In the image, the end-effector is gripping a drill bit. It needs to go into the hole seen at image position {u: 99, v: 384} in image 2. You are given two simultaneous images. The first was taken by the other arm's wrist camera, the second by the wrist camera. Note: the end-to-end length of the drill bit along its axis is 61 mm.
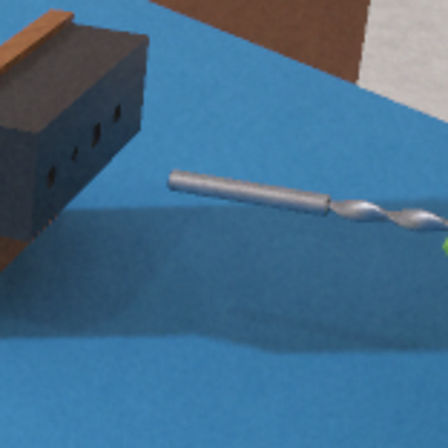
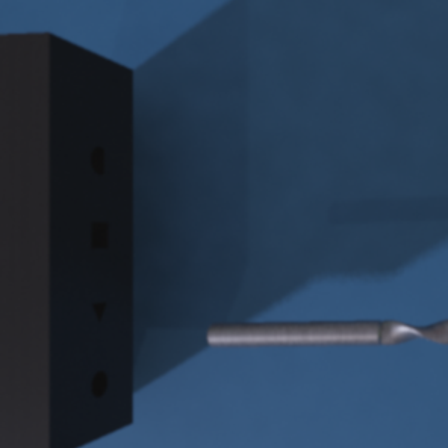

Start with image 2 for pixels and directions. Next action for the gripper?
Shift the drill bit 8.1 mm down in the image and 2.0 mm farther from the camera. Then push it straight in.
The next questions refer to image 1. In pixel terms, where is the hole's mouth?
(51, 177)
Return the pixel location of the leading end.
(170, 179)
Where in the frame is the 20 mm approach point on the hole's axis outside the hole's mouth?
(159, 199)
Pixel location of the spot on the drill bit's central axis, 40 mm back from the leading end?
(404, 218)
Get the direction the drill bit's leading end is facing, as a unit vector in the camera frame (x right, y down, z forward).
[-0.89, -0.17, 0.41]
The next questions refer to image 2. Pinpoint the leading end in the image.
(211, 335)
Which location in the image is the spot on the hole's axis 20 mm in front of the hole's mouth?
(217, 387)
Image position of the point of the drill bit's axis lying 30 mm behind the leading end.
(397, 332)
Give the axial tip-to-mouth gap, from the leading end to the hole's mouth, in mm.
19.4 mm
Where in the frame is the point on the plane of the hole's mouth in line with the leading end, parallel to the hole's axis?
(97, 333)
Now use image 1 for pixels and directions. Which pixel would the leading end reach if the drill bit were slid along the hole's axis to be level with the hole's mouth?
(67, 159)
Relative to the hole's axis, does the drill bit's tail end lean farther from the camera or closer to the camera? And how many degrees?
farther, 1°
